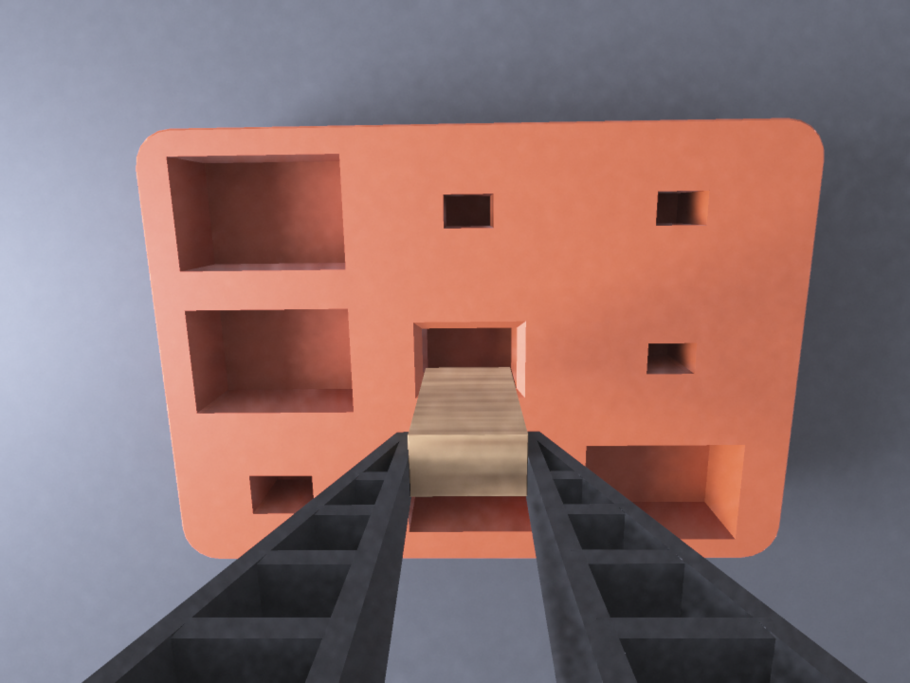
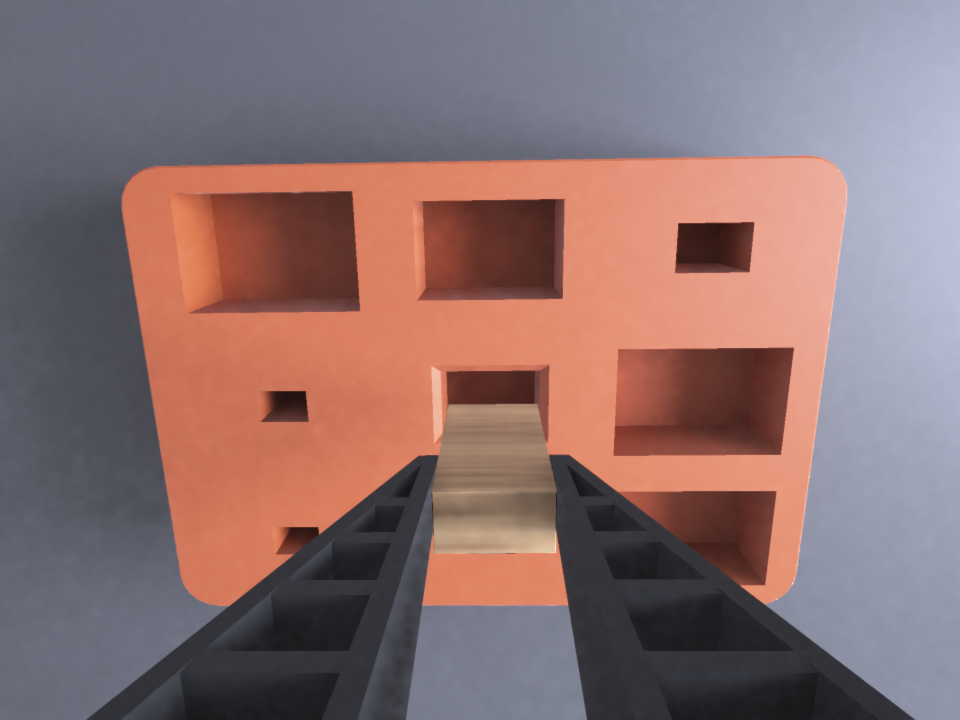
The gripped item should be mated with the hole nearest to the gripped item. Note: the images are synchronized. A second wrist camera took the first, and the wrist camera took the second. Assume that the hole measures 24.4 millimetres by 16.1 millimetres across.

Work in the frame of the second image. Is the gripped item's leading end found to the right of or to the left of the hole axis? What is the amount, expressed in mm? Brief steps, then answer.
Tip at (492,427), hole at (490,404)
Gap along the axis ≈ 19.5 mm
Pushed straight in, it lands at (492,398)
Its miss has a component of 2.1 px right
Scale that way ≈ 4.09 px/mm
Offset = 2.1 / 4.09 = 0.5 mm
Answer: right, 0.5 mm
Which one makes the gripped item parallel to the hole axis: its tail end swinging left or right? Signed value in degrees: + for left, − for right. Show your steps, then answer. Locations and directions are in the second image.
Tip at (492,427)
30 mm back along its center line: (494,492)
If it were straight, that would be at (493,492)
The difference has a component of 0.5 px right
At about 6.02 px/mm, that's 0.5 / 6.02 = 0.1 mm
Its tail end leans asin(0.1 / 30) = 0° that way
Answer: 0
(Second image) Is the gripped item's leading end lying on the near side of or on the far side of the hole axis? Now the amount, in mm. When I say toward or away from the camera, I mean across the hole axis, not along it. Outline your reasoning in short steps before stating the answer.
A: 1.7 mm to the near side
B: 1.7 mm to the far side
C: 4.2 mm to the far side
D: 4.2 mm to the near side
The second image: tip at (492,427), hole at (490,404)
The first image: tip at (468,389), hole at (469,360)
Let g be the gap along the axis, d the offset away from the second image's camera, and s the offset to the right in the second image
s ≈ 0.5 mm
In the second image it looks 4.7 mm out along the axis: 0.33 g + 0.95 d = 4.7
In the first image it looks 6.5 mm out along the axis: 0.25 g - 0.97 d - 0.02 s = 6.5
Solving: g = 19.3 mm, d = -1.7 mm
Answer: A
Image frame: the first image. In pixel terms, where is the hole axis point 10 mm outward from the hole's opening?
(470,371)
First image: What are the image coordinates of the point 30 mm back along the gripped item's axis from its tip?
(468,441)
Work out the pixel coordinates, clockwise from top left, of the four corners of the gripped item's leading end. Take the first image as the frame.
(425,367), (509,367), (509,411), (426,412)
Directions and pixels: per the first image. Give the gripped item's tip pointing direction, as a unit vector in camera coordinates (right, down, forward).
[0.02, -0.22, 0.97]
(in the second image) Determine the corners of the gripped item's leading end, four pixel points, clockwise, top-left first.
(448,404), (536,403), (536,449), (450,450)
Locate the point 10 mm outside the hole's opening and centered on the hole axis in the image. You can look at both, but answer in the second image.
(490,419)
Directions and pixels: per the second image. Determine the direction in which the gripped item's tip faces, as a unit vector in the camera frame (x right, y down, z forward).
[0.01, -0.26, 0.97]
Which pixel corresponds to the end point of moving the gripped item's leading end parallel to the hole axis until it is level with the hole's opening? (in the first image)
(467,366)
